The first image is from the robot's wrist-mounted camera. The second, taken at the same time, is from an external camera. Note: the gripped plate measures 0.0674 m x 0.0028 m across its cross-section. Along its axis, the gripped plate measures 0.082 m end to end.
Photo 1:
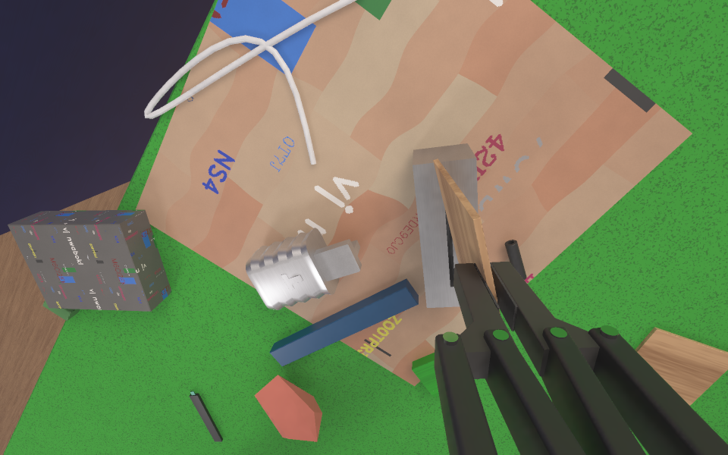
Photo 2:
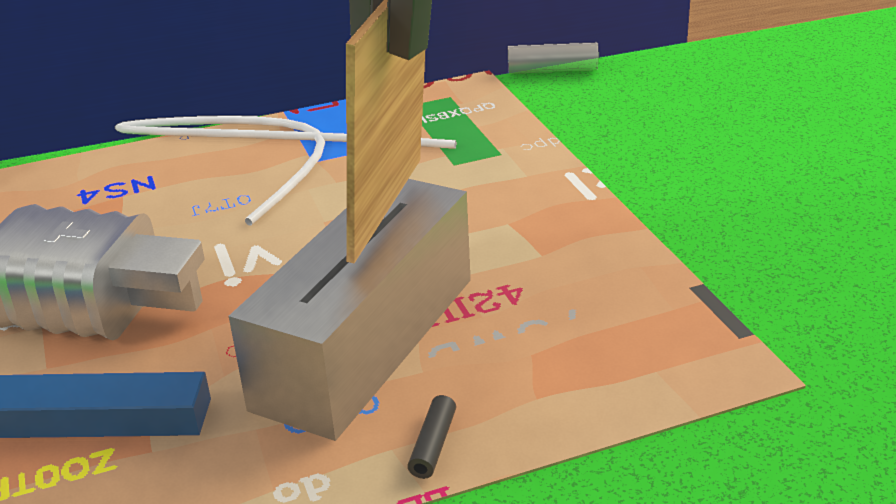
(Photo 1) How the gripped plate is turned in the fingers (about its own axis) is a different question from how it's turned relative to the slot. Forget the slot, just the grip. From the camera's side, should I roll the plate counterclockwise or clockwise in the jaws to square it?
clockwise
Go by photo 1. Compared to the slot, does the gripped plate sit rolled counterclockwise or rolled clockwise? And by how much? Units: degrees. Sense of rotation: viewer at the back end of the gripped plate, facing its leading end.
Counterclockwise, 9.1°
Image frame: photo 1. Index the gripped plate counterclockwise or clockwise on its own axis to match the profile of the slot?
Clockwise
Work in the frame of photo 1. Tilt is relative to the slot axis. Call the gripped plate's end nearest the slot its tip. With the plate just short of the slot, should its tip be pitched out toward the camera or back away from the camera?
Back away from the camera
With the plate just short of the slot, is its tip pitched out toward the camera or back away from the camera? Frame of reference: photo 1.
Out toward the camera
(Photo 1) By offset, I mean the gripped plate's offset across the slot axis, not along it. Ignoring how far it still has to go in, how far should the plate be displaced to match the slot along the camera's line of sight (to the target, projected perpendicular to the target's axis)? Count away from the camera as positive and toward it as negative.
+20.9 mm
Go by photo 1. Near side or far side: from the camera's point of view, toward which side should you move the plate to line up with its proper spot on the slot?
Far side
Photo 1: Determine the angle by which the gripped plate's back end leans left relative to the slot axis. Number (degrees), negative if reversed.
-7.1
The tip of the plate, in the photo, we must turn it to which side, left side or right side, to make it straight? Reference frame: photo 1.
right
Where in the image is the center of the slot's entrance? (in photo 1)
(449, 241)
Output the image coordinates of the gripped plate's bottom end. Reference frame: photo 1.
(448, 212)
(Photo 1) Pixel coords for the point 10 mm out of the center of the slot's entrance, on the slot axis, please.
(451, 248)
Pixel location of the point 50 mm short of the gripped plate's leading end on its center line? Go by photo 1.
(470, 254)
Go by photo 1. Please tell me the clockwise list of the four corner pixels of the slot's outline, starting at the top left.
(443, 189), (449, 189), (455, 286), (450, 286)
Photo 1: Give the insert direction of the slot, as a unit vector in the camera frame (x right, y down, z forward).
[0.13, -0.41, 0.90]
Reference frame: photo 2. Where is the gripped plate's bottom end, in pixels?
(385, 208)
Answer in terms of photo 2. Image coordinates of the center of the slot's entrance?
(356, 249)
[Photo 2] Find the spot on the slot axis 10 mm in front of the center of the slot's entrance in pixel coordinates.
(354, 225)
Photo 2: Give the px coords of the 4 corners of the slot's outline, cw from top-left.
(299, 301), (400, 202), (407, 204), (307, 303)
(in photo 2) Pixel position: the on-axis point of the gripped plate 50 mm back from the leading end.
(388, 86)
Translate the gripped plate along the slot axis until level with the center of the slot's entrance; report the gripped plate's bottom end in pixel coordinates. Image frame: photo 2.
(386, 220)
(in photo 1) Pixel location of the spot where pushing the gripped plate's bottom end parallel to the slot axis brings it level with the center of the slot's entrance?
(447, 209)
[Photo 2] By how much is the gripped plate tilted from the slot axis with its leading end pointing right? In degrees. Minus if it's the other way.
-5.2
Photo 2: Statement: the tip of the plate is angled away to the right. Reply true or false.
false
